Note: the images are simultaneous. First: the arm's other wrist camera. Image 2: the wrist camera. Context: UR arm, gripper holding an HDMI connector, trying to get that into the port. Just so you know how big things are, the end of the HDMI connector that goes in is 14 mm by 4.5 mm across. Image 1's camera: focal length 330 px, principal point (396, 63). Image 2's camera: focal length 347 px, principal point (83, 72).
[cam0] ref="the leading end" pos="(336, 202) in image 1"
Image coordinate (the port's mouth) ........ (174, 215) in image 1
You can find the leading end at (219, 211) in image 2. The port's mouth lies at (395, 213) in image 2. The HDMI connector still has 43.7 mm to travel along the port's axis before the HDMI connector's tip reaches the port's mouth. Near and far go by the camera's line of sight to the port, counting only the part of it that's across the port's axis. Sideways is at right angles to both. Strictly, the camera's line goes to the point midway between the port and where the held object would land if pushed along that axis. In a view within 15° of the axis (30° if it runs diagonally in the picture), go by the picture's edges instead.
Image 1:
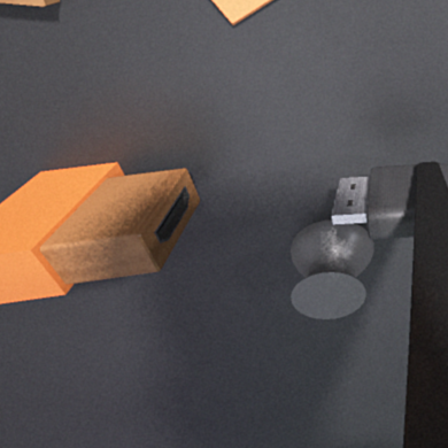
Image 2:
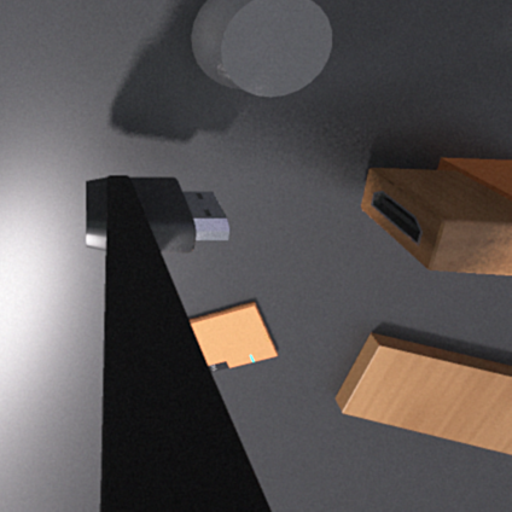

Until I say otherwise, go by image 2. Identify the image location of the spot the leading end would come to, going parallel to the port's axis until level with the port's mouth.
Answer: (405, 221)
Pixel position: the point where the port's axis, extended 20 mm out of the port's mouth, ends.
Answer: (311, 209)
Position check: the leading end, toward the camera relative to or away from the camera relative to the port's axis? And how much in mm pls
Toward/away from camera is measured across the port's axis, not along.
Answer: 2.4 mm toward
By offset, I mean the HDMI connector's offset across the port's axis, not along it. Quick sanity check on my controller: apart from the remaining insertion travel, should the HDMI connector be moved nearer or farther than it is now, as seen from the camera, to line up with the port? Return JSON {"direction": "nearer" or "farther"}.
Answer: {"direction": "farther"}
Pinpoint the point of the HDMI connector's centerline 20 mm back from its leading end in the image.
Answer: (140, 211)
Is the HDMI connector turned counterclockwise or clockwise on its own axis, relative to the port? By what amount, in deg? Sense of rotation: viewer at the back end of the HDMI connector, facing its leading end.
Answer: 5° clockwise
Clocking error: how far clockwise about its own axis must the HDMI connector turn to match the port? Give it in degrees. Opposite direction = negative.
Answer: -5
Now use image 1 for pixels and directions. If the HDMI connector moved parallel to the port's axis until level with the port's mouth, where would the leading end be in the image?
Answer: (168, 224)
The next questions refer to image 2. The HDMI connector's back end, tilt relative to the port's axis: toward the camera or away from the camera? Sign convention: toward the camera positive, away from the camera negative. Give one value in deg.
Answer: 4
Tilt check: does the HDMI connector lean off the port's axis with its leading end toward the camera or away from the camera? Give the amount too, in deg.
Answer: 4° away
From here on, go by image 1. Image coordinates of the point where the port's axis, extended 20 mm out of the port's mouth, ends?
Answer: (250, 205)
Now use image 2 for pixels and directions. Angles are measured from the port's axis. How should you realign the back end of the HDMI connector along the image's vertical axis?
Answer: Tilt it up
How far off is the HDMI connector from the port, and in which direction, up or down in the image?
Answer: 1.7 mm down
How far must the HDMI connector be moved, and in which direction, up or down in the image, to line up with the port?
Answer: 1.7 mm up
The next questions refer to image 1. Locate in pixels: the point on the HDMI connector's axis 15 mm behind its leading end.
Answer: (392, 199)
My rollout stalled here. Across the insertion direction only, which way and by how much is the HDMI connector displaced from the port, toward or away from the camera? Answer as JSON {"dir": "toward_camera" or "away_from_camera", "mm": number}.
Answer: {"dir": "toward_camera", "mm": 2.1}
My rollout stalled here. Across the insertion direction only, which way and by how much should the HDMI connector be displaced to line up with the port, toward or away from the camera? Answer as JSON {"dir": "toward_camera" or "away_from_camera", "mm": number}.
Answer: {"dir": "away_from_camera", "mm": 2.1}
